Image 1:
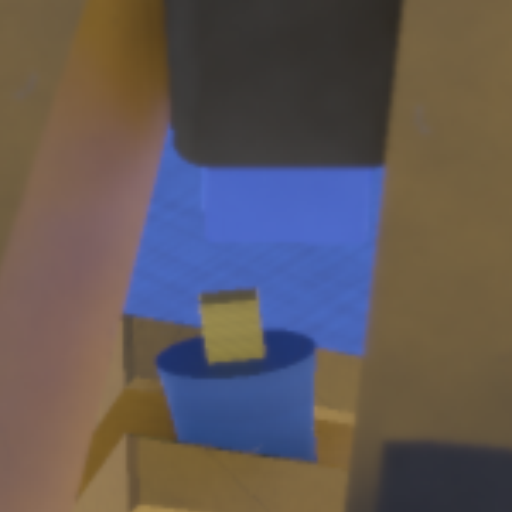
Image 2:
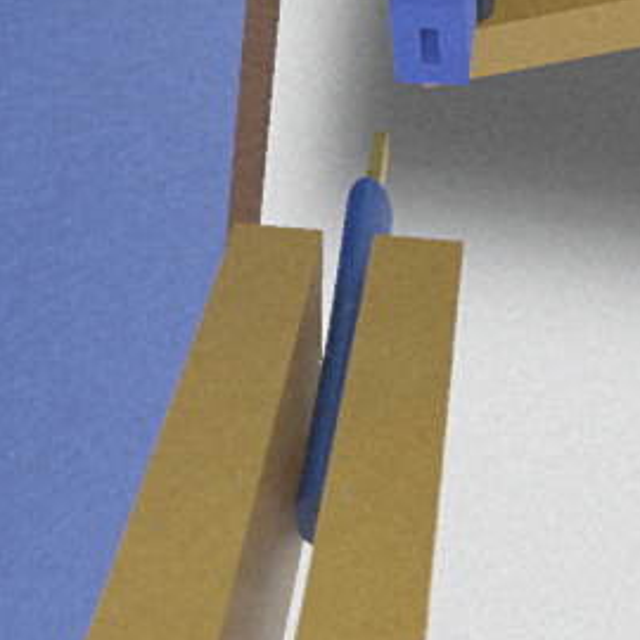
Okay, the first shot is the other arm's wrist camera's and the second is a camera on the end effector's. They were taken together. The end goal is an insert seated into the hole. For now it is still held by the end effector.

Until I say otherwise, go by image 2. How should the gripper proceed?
Swing the insert's tail end 4 degrees toward the camera, pivoting on its tip. Twist it 5 degrees counterclockwise, as seen from its tail end. Shift the insert 2.8 mm right and 3.0 mm away from the camera. Then slide it straight in.
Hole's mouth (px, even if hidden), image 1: (286, 197)
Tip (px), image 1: (228, 296)
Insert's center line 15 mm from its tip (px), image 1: (244, 415)
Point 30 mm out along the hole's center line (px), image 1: (281, 461)
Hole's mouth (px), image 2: (430, 46)
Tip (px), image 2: (381, 143)
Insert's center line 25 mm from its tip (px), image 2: (334, 434)
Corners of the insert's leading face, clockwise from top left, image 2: (374, 127), (387, 129), (388, 158), (375, 156)
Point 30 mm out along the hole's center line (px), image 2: (388, 350)
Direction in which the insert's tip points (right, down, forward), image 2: [0.14, -0.91, 0.38]
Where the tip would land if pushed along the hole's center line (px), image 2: (400, 15)
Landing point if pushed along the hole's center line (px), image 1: (225, 165)
